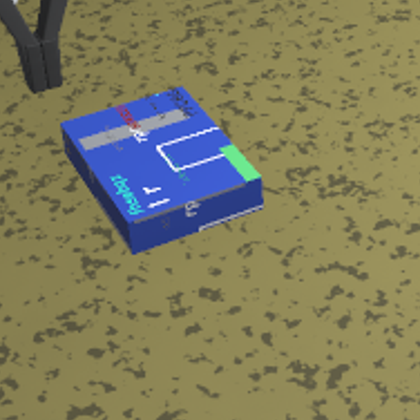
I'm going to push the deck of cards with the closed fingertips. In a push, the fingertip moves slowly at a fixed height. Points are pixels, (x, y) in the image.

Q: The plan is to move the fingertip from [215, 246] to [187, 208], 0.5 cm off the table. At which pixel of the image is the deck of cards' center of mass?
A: [159, 164]

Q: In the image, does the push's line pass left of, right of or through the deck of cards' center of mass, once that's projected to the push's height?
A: Through it

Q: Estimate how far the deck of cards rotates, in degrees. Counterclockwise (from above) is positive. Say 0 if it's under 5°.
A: 0
